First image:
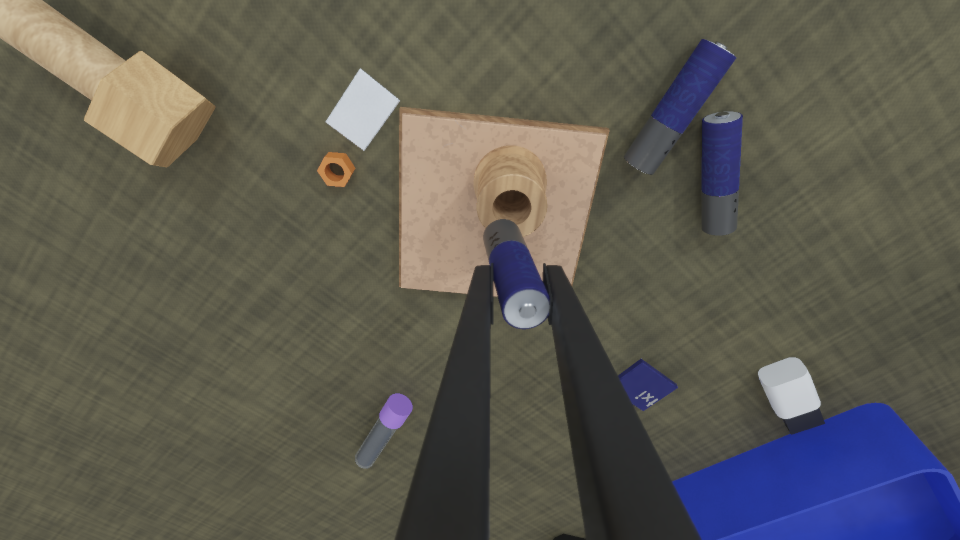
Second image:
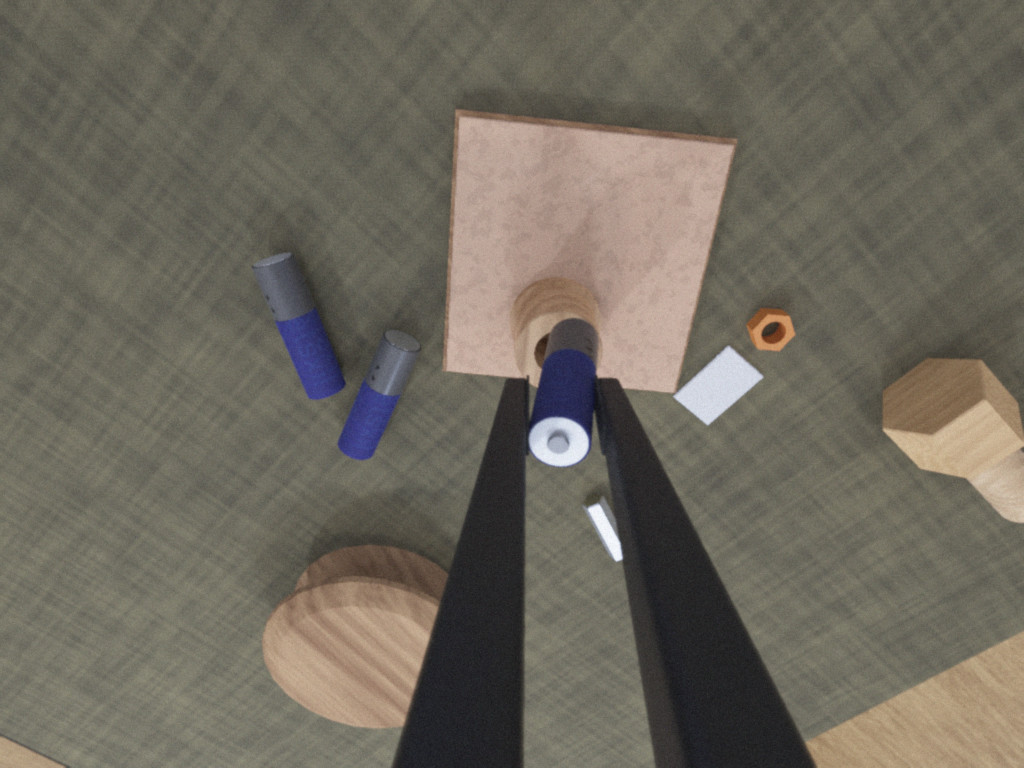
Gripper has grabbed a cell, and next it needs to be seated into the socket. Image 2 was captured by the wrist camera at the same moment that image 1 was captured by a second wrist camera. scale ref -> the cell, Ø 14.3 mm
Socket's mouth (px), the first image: [511, 208]
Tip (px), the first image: [501, 236]
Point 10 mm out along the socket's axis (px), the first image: [512, 220]
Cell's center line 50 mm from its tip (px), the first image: [527, 309]
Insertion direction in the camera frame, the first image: [0.03, -0.53, 0.84]
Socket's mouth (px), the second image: [558, 353]
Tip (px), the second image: [573, 340]
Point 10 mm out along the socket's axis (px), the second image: [559, 367]
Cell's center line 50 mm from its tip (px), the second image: [558, 442]
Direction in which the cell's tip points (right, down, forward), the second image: [0.15, -0.51, 0.85]
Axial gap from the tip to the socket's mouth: 8 mm
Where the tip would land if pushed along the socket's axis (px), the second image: [572, 329]
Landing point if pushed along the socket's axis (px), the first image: [501, 226]

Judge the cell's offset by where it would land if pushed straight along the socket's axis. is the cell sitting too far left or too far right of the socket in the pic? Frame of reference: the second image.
too far right

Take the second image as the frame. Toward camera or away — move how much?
7 mm away from the camera.

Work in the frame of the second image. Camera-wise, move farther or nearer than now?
Farther

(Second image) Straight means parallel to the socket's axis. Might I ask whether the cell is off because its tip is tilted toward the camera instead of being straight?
Yes

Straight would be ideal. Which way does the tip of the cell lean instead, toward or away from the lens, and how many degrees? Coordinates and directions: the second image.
Toward the lens, 3°

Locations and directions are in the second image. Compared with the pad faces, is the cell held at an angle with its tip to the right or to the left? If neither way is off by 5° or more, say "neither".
Right

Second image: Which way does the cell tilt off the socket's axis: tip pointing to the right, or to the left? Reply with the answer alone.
Right

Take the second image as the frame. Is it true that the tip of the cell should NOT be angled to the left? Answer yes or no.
no

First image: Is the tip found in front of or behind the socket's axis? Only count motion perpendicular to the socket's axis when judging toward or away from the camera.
Behind
